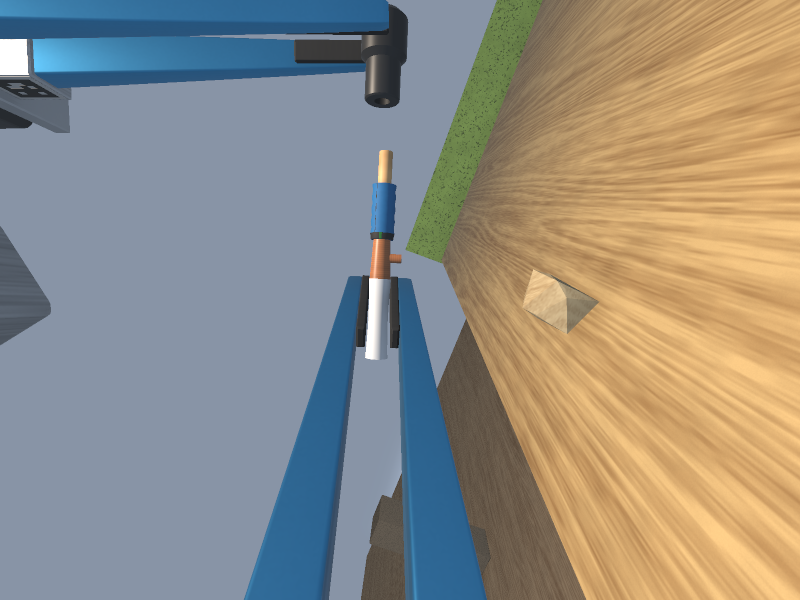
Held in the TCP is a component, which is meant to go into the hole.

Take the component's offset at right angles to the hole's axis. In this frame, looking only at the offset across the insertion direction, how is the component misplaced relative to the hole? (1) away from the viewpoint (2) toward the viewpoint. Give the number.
2
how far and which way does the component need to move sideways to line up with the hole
2 mm left
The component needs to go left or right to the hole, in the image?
Left
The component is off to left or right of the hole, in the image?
Right
